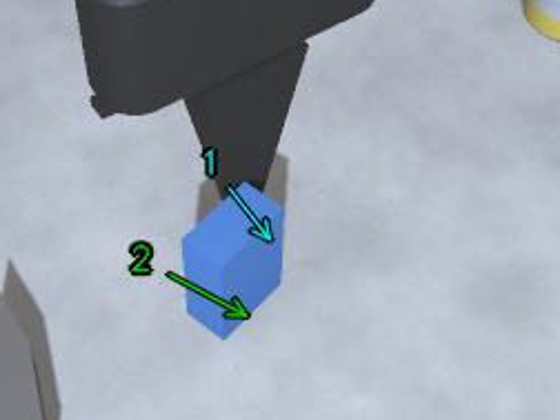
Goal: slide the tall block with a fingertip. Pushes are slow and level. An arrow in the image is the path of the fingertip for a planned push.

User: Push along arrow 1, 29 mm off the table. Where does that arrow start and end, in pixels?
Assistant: From (228, 187) to (269, 239)

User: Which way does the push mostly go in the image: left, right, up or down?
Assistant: down

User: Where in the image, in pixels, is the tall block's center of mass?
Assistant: (234, 262)

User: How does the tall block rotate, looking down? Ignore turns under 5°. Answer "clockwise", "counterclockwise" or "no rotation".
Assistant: clockwise
